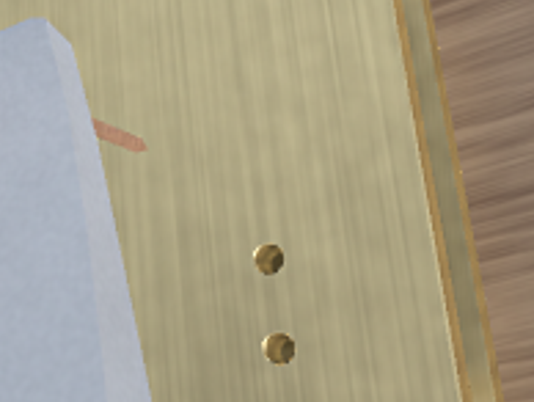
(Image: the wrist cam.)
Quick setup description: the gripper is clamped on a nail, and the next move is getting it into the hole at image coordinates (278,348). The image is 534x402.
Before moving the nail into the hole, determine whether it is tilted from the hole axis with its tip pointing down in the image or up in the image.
up
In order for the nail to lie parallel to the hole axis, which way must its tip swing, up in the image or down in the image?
down
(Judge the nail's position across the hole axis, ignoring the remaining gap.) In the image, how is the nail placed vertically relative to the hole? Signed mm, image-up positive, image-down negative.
+17 mm
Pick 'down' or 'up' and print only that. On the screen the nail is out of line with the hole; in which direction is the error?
up
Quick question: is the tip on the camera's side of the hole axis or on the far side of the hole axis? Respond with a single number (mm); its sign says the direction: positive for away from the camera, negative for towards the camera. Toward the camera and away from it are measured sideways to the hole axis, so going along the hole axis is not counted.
+12
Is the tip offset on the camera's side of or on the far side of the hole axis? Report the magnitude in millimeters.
far side, 12 mm
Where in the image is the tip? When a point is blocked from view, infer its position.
[147, 149]
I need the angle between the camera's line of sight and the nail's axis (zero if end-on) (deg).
27 degrees
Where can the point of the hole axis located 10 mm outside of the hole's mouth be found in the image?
[252, 340]
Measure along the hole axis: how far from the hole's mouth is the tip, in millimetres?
34 mm
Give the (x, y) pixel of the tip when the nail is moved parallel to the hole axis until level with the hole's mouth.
[246, 202]
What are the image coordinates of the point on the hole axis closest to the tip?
[178, 318]
